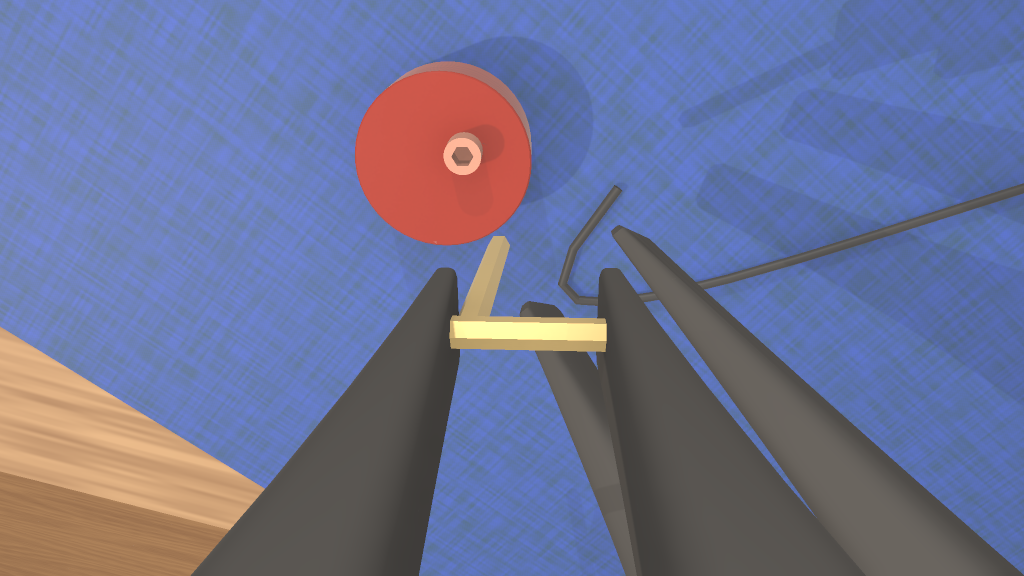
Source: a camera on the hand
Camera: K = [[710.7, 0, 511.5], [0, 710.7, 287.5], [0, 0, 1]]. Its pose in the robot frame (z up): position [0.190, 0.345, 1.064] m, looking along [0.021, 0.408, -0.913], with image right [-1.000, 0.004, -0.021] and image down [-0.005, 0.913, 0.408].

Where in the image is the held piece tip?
(499, 244)

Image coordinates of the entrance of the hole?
(462, 156)

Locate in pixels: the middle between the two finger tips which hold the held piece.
(527, 313)

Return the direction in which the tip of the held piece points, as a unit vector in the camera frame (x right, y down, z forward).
[0.06, -0.28, 0.96]

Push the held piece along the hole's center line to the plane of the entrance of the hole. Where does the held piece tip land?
(503, 204)

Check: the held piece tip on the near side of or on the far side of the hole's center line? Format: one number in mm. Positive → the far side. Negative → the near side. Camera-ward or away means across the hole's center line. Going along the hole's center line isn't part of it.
10

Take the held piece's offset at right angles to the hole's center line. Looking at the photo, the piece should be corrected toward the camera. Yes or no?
Yes

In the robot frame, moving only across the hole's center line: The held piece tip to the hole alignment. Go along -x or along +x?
+x

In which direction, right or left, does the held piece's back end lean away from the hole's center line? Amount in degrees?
Left, 4°

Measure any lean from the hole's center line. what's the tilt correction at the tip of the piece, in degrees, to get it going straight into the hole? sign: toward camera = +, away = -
+7°

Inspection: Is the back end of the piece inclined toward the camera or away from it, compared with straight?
The back end is inclined 7° toward the camera.

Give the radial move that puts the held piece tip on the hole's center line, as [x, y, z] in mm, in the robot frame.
[10.7, -13.0, 0.0]

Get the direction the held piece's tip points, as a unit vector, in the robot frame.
[-0.04, 0.13, -0.99]

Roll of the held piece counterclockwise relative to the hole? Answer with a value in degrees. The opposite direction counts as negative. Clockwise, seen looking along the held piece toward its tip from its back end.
0
